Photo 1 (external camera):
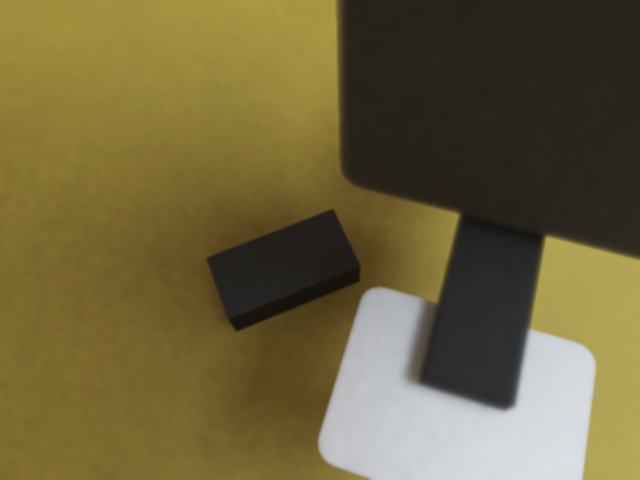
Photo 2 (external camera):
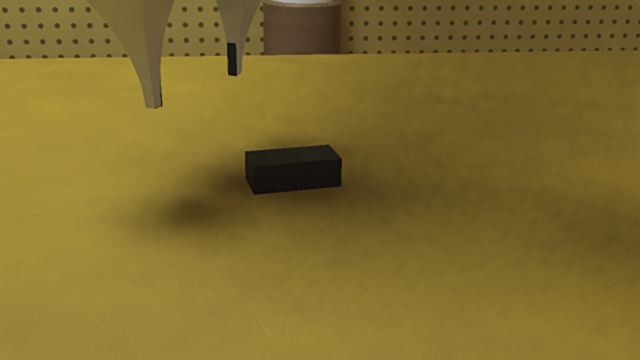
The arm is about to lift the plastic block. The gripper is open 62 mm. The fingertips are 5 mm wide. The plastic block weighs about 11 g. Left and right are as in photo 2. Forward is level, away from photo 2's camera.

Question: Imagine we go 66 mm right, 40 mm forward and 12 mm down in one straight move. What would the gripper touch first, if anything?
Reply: Nothing
